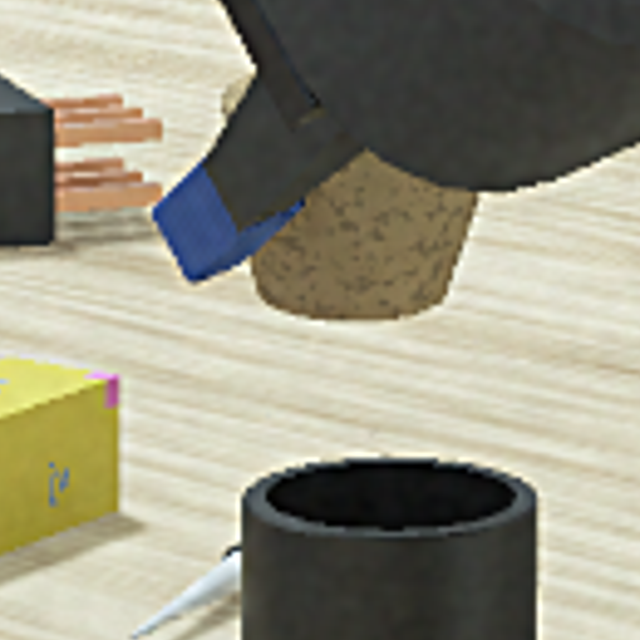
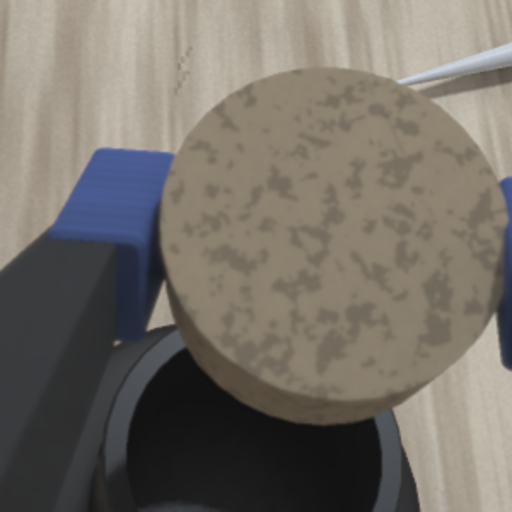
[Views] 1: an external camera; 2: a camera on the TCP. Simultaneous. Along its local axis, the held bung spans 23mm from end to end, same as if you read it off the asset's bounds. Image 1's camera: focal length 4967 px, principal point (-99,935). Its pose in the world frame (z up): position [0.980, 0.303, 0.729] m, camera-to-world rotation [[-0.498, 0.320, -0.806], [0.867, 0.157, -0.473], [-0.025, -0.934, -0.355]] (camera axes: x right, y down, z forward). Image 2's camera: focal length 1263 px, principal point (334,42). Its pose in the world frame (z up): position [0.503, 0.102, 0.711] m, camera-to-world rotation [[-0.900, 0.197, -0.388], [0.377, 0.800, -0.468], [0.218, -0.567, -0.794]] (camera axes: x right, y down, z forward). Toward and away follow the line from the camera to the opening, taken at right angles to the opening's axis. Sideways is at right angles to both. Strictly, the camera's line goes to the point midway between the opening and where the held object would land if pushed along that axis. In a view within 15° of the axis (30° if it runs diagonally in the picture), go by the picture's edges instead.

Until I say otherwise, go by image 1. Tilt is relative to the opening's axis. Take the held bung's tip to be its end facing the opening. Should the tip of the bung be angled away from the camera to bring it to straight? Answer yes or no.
no
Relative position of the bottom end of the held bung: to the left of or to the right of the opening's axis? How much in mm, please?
left, 4.7 mm
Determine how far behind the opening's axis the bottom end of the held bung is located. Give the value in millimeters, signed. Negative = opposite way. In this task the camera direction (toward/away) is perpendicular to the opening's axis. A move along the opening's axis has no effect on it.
5.9
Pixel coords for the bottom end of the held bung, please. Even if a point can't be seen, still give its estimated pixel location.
(352,290)
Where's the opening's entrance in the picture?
(390,495)
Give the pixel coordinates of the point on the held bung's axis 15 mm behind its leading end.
(354,166)
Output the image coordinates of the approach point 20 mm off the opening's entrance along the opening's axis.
(392,328)
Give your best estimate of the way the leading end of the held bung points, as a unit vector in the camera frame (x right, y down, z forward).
[0.02, 0.89, 0.45]
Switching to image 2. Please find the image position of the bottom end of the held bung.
(302,308)
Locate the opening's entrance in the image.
(256,451)
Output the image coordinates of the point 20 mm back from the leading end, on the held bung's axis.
(333,236)
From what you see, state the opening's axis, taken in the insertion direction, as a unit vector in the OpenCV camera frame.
[-0.22, 0.57, 0.79]
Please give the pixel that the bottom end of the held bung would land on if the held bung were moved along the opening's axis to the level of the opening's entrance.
(263,387)
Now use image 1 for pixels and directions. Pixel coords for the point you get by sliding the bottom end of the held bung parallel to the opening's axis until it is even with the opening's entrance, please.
(350,481)
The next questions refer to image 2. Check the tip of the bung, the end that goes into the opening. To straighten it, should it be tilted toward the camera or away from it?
Toward the camera
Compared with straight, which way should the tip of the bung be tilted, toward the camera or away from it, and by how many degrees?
Toward the camera, 6°
